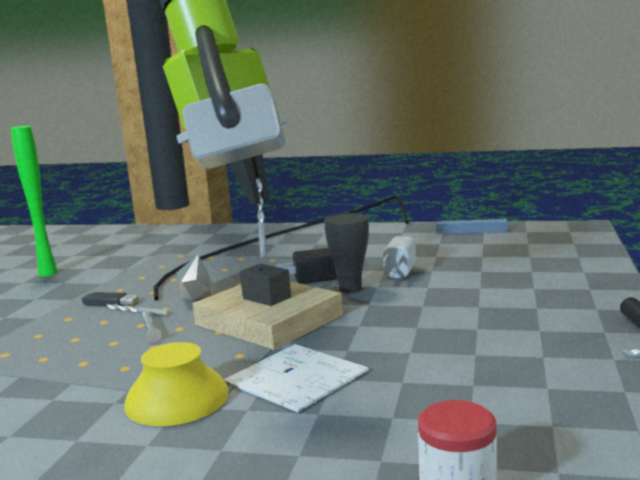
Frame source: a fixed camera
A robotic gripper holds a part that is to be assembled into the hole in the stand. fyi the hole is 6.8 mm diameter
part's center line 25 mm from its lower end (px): [261, 226]
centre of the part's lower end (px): [263, 256]
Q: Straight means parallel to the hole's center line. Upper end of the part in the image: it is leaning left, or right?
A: right
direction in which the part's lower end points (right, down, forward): [0.04, 0.97, 0.26]
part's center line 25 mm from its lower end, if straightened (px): [260, 226]
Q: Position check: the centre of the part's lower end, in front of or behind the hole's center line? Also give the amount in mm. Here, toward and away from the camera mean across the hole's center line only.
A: Unclear from this view: somewhere between 5.0 mm behind and 16.0 mm behind. A closer look or another angle would help.
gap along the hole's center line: 6.8 mm
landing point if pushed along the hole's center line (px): [264, 264]
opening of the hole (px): [262, 269]
